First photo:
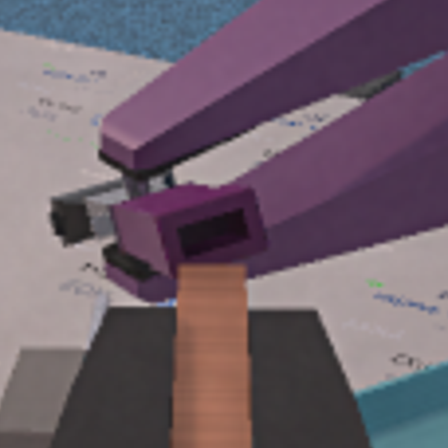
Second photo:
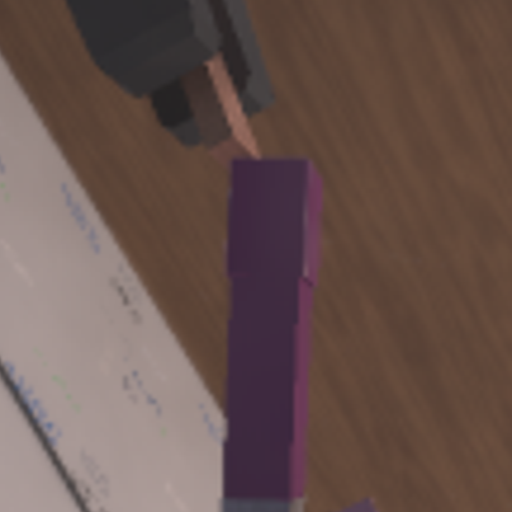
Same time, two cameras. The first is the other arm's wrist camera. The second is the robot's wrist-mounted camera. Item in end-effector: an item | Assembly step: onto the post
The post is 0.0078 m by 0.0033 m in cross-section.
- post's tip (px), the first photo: [212, 276]
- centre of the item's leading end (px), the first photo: [213, 233]
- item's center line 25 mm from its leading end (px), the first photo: [170, 220]
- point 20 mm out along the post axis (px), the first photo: [213, 191]
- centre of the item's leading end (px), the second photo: [278, 167]
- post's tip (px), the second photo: [236, 158]
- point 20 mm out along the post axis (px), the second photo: [296, 316]
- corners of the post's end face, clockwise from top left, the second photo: [206, 150], [234, 136], [264, 166], [237, 180]
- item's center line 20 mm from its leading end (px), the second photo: [269, 358]
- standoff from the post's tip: 4 mm
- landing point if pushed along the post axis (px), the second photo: [267, 141]
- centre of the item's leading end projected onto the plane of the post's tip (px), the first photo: [213, 249]

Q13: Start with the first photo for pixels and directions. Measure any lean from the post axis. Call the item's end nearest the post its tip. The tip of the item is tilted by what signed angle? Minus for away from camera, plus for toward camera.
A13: +28°

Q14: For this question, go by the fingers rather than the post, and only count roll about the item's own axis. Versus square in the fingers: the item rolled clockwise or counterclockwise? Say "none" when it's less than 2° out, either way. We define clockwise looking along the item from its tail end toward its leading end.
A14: clockwise

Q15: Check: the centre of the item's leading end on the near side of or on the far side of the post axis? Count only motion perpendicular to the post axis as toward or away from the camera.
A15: near side

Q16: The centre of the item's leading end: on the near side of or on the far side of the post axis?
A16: near side

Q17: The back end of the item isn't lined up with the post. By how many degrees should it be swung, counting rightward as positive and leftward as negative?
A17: +14°

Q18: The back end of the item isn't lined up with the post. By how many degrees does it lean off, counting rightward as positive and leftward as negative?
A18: -14°

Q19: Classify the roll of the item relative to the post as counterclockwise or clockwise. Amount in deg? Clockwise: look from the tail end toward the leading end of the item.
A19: 13° clockwise
